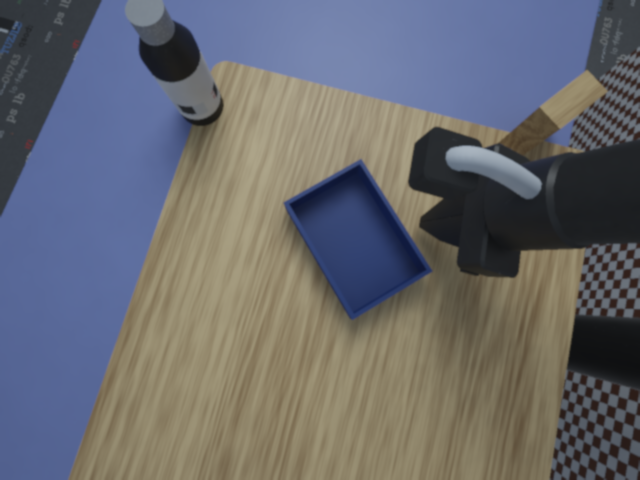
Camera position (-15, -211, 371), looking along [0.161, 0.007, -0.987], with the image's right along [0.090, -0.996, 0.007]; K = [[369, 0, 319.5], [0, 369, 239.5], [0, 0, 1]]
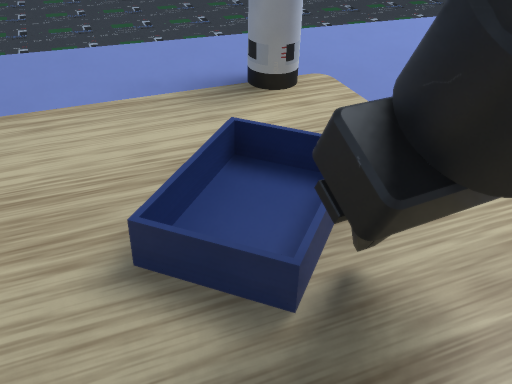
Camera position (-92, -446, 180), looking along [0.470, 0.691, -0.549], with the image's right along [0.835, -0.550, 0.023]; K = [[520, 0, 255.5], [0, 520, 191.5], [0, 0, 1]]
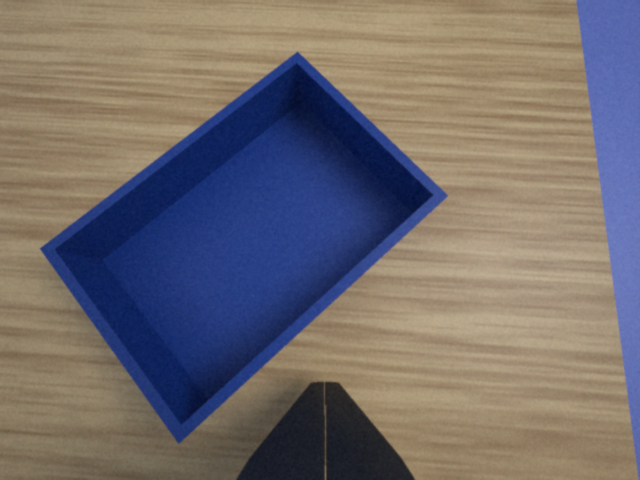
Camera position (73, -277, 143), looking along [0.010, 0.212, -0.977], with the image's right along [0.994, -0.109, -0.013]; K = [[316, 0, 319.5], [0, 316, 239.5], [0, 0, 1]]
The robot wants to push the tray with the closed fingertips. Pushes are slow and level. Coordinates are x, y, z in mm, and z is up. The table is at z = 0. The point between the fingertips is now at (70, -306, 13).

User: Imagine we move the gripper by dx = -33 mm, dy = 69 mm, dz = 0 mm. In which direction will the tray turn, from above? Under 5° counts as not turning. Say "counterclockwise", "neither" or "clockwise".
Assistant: clockwise

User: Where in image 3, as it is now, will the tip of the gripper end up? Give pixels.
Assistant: (230, 223)

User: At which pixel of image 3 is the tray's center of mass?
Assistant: (256, 233)

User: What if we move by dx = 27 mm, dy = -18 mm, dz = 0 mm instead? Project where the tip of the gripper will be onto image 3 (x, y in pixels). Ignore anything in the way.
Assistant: (401, 429)
